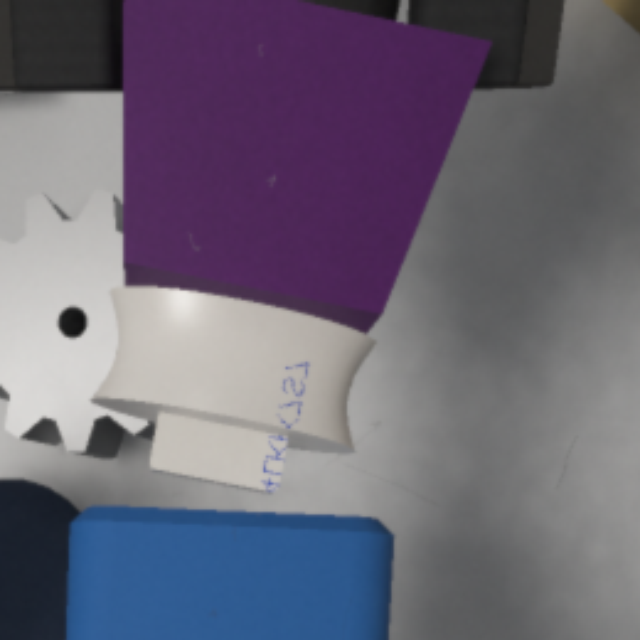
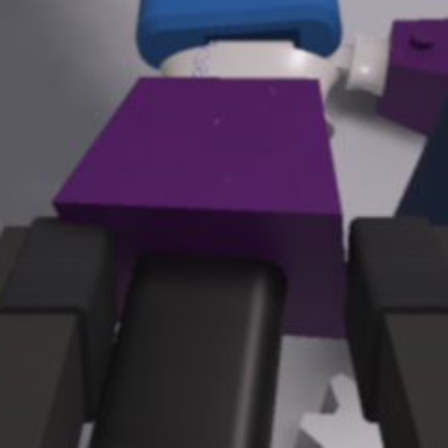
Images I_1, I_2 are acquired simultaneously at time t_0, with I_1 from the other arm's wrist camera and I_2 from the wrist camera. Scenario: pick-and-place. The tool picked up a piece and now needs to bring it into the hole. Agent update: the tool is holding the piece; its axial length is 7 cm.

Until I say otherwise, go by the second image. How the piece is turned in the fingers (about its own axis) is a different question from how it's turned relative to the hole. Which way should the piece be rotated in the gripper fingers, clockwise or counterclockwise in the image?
Clockwise
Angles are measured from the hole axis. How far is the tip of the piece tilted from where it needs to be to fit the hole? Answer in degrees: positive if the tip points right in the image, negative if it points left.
+8°
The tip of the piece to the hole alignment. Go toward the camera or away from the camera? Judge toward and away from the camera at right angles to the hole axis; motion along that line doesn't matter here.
Away
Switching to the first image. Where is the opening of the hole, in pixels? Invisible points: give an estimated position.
[209, 513]
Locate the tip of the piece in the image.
[212, 481]
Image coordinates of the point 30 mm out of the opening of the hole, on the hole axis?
[222, 233]
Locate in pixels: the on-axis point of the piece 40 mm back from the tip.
[283, 105]
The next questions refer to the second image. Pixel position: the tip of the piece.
[251, 47]
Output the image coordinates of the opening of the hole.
[252, 42]
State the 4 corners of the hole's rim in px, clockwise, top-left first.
[204, 35], [299, 28], [300, 48], [207, 55]
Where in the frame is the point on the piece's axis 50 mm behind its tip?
[201, 329]
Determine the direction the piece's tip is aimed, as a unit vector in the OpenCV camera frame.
[0.14, -0.71, 0.69]
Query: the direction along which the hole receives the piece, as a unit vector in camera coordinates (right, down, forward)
[0.00, -0.70, 0.71]
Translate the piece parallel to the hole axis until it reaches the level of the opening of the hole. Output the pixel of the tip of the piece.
[251, 34]
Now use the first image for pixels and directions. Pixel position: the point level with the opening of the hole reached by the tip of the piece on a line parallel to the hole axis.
[211, 512]
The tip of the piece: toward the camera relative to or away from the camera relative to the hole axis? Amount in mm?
Toward, 1.8 mm
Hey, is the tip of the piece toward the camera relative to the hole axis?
Yes
